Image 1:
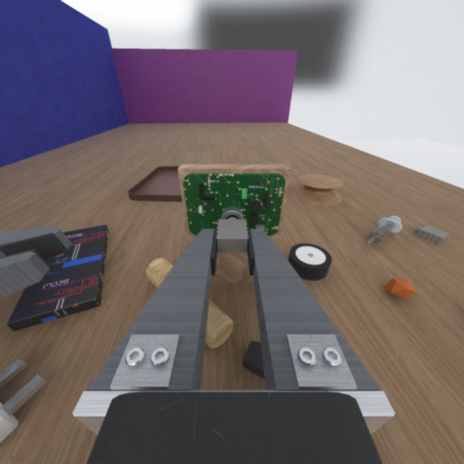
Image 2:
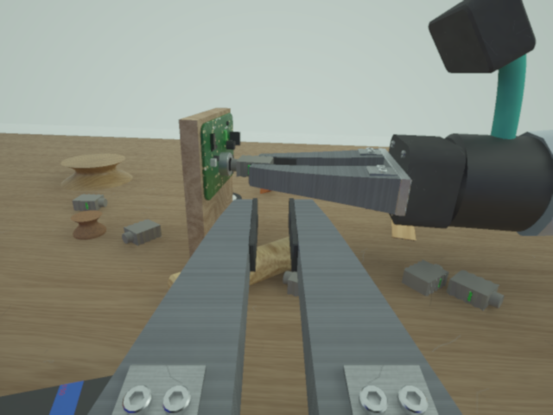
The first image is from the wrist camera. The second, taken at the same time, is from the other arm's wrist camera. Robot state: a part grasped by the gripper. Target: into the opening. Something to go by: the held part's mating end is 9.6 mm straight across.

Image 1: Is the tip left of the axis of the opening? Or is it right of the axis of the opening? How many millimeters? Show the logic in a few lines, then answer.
Tip at (232, 222), opening at (232, 221)
Gap along the axis ≈ 1.5 mm
Pushed straight in, it lands at (232, 221)
Its miss has a component of 0.3 px left
Scale that way ≈ 1.3 px/mm
Offset = 0.3 / 1.3 = 0.2 mm
So: left, 0.2 mm
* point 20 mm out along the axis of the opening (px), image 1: (232, 235)
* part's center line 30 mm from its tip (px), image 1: (232, 246)
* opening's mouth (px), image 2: (230, 164)
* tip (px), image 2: (232, 165)
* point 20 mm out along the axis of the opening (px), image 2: (256, 166)
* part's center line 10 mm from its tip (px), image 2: (245, 165)
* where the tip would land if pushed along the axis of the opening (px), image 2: (230, 164)
